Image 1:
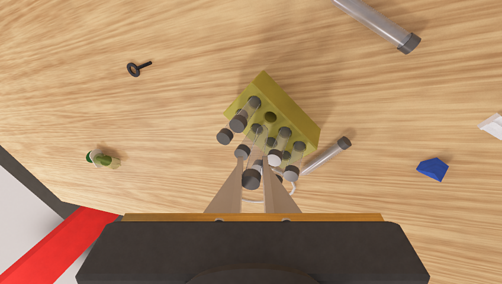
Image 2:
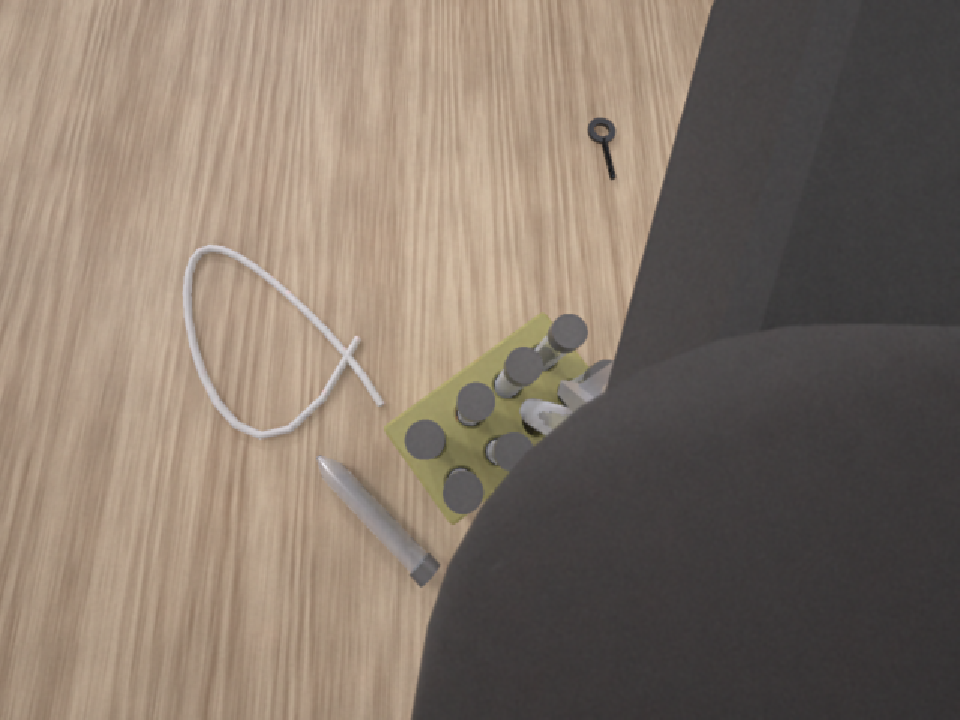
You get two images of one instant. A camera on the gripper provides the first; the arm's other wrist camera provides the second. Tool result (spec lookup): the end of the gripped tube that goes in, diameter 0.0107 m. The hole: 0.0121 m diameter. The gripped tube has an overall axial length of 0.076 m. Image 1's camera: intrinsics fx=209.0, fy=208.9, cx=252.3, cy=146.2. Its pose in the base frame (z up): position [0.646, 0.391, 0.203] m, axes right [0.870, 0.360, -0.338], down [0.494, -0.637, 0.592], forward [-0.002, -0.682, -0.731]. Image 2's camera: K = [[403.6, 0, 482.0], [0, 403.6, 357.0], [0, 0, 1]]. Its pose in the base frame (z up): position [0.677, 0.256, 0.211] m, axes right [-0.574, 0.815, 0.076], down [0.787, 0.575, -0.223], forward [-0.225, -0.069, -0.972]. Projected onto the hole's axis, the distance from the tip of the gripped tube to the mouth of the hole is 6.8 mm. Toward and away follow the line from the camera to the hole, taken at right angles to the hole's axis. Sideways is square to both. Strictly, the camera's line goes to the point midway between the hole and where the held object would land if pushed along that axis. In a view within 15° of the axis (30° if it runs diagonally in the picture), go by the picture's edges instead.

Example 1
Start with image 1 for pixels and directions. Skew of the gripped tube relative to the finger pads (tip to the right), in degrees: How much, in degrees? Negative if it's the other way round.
9
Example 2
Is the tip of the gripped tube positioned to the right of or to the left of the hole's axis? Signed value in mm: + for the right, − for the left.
-1
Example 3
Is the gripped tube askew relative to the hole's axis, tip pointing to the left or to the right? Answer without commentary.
left
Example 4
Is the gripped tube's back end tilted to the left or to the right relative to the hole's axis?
right
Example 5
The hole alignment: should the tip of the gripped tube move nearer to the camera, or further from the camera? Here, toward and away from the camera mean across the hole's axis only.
nearer
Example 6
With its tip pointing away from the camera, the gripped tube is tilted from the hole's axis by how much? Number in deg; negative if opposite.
7
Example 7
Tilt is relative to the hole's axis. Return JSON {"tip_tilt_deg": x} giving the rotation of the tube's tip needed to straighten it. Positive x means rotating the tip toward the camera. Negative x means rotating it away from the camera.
{"tip_tilt_deg": 7}
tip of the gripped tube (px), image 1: (263, 125)
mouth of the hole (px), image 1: (270, 117)
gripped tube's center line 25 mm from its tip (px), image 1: (260, 140)
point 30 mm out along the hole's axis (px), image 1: (260, 135)
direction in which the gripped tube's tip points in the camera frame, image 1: [0.16, -0.57, 0.80]
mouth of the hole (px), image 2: (536, 422)
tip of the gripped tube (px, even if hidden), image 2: (528, 408)
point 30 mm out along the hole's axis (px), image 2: (553, 416)
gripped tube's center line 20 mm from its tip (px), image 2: (539, 414)
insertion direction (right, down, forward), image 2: [-0.08, 0.22, 0.97]
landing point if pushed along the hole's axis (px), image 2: (525, 410)
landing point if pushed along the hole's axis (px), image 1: (266, 122)
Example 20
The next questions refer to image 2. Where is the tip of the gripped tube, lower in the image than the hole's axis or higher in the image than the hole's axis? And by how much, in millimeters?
5 mm higher
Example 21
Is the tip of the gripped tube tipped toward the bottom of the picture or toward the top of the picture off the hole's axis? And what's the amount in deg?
11° up
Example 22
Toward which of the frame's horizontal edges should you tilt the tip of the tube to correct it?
Toward the bottom edge
